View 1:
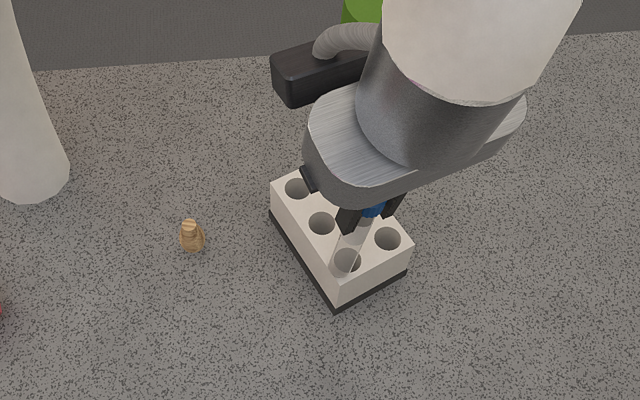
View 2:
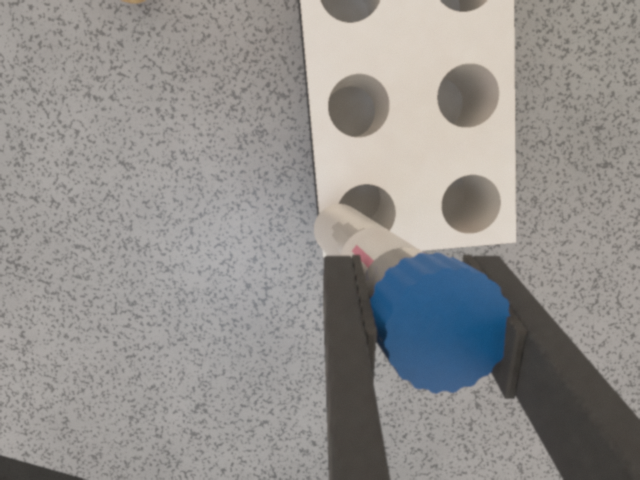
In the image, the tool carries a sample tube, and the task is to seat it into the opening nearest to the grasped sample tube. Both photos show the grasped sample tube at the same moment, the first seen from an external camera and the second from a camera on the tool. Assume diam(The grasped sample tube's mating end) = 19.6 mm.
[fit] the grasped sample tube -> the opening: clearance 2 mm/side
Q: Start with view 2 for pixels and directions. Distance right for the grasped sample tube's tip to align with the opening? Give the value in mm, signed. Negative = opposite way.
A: 11.3

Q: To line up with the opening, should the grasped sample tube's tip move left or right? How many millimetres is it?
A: right, 11.3 mm

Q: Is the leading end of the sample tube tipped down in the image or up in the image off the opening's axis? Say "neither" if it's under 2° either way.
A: neither

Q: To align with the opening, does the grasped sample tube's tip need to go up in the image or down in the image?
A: up

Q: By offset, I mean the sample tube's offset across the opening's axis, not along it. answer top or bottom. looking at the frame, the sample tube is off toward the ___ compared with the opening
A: bottom

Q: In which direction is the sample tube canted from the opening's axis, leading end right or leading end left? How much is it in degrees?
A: left, 8°
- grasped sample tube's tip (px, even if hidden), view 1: (339,268)
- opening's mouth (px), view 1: (347,260)
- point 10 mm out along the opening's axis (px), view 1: (348,254)
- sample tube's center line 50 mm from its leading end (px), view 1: (352,236)
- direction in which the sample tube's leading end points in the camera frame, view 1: [-0.18, 0.58, 0.80]
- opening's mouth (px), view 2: (366,213)
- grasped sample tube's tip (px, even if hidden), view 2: (338,228)
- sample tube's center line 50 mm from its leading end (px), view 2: (370,259)
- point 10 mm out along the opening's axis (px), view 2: (368,217)
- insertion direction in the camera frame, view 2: [0.00, -0.20, 0.98]
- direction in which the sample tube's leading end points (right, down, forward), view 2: [-0.15, -0.20, 0.97]
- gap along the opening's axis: 3.9 mm
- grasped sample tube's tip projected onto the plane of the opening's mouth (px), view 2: (337,226)
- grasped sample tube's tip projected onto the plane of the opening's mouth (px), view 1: (338,270)

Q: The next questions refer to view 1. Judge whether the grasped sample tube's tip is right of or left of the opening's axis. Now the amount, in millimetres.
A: left, 5.7 mm

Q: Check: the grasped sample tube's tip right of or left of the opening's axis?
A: left

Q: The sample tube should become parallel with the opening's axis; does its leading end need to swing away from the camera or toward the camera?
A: away
